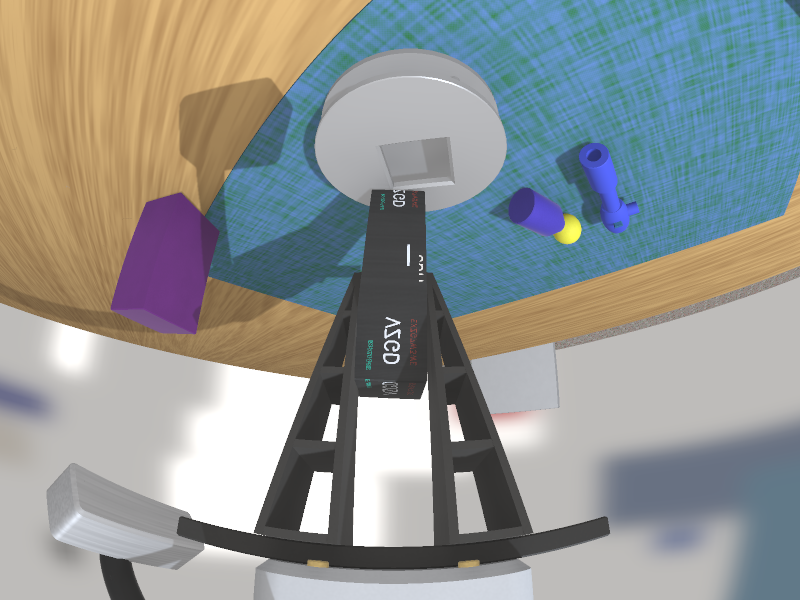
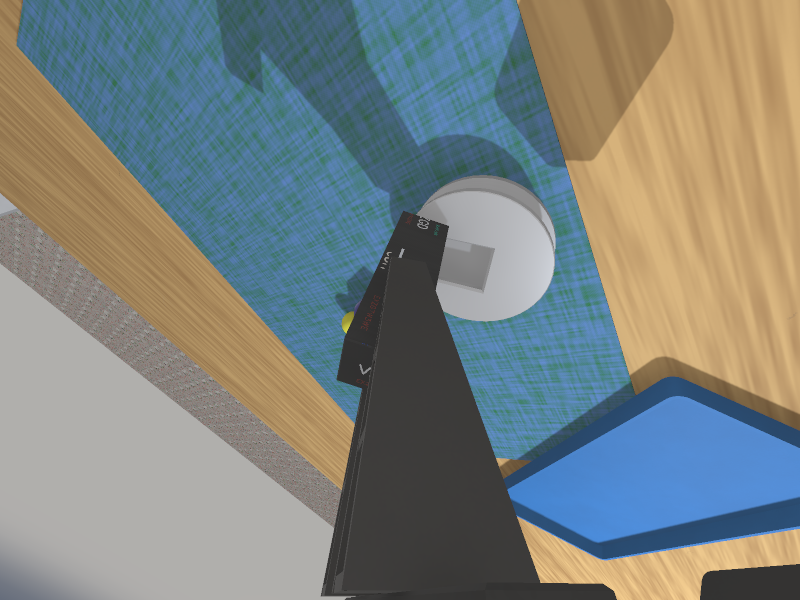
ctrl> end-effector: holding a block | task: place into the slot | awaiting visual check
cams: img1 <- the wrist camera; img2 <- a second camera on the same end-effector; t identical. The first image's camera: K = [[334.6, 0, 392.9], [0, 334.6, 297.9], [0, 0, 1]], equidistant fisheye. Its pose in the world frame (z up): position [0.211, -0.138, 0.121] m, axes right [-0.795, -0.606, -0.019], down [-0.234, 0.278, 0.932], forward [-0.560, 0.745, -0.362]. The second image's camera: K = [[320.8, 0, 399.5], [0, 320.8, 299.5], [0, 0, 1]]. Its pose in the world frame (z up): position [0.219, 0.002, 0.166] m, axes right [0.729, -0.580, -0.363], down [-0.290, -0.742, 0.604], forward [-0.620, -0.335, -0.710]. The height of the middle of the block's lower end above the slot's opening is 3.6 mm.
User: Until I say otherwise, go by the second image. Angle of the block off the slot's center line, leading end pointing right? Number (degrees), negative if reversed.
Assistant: -9
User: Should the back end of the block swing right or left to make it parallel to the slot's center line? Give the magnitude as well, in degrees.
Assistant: left, 9 degrees
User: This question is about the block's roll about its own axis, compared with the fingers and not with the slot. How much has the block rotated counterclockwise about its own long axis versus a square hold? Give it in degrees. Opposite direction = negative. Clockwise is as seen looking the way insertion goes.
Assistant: 0
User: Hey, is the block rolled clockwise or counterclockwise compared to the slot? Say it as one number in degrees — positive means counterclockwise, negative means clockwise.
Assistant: -12
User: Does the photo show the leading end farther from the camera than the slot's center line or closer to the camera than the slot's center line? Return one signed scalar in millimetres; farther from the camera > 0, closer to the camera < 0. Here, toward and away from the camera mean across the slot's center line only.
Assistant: -5.5
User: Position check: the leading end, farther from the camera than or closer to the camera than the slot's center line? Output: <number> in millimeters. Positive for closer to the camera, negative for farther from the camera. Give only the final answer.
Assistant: 5.5
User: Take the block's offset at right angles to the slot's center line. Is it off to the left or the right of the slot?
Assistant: left
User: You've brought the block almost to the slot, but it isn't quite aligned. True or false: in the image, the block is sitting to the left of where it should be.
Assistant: True
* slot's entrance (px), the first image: (418, 165)
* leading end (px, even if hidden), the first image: (397, 208)
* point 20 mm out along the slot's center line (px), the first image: (419, 203)
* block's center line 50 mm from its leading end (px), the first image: (393, 299)
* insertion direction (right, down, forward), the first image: [0.02, -0.93, 0.36]
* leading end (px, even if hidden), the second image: (419, 237)
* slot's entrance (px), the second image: (461, 265)
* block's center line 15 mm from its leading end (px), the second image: (414, 253)
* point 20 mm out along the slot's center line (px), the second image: (452, 287)
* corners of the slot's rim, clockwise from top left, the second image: (440, 238), (491, 249), (481, 291), (435, 279)
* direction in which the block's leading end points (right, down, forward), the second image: [0.21, -0.64, 0.74]
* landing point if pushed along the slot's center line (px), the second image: (421, 234)
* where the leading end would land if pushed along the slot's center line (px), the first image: (398, 202)
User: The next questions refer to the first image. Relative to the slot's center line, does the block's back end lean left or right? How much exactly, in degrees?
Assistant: left, 1 degree
